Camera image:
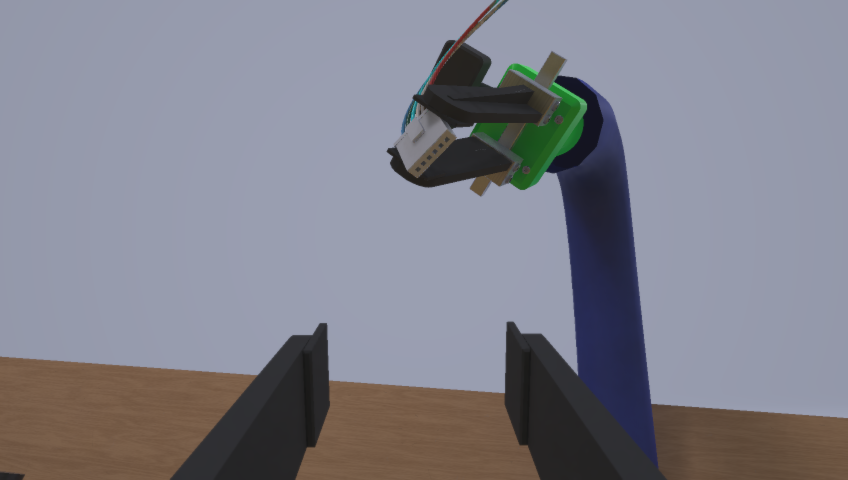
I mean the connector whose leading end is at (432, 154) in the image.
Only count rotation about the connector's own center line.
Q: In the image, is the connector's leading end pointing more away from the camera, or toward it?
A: Toward
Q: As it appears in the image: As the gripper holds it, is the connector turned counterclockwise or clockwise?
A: Clockwise
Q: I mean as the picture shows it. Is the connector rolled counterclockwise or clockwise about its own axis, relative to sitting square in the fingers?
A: Clockwise
